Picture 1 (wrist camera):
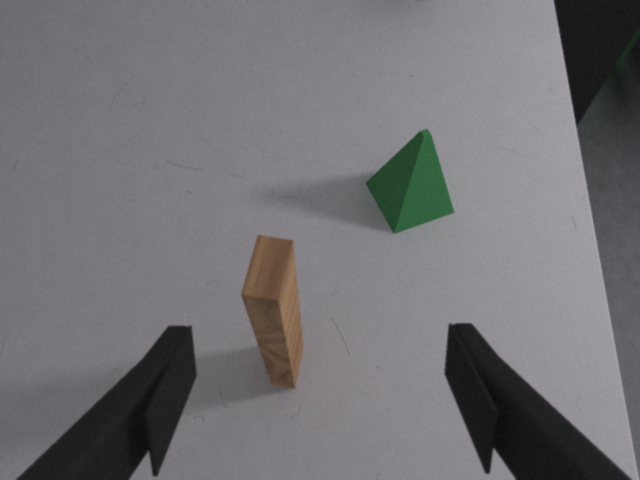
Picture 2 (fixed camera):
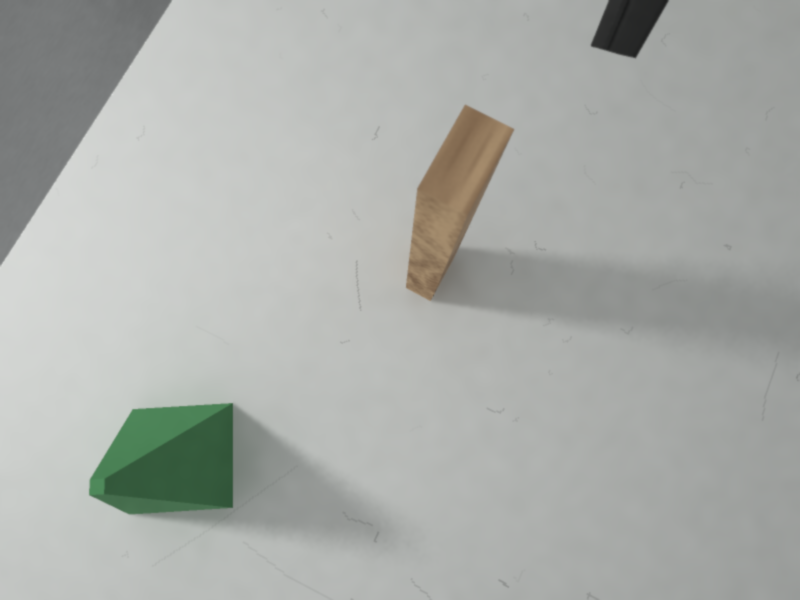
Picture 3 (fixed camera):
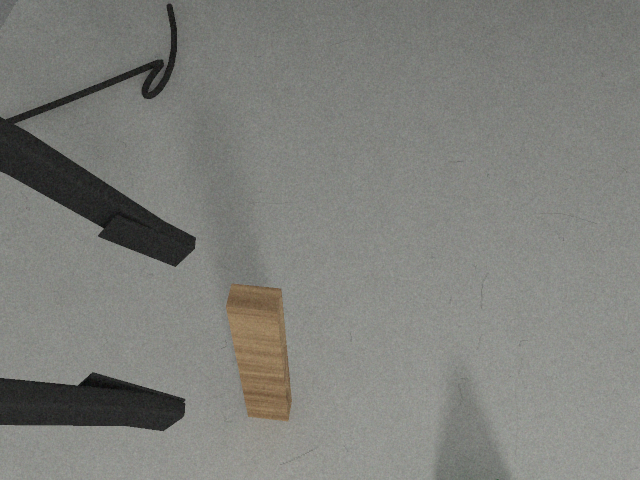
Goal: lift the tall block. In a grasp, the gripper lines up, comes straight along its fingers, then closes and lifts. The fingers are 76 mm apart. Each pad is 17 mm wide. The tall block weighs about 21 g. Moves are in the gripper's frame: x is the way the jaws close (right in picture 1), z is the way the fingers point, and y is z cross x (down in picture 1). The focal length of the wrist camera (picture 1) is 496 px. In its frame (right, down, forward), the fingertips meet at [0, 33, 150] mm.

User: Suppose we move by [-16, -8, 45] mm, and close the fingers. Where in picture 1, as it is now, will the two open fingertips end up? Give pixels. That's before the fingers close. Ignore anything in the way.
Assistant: [177, 270] and [376, 268]

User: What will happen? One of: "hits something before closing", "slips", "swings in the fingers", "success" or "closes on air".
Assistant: success

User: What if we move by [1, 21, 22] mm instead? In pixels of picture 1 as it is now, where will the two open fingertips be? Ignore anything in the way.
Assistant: [217, 369] and [428, 367]

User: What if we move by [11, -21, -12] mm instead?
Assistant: [219, 304] and [505, 302]

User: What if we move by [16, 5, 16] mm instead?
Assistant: [256, 336] and [482, 334]

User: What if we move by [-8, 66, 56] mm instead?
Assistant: [219, 410] and [387, 409]
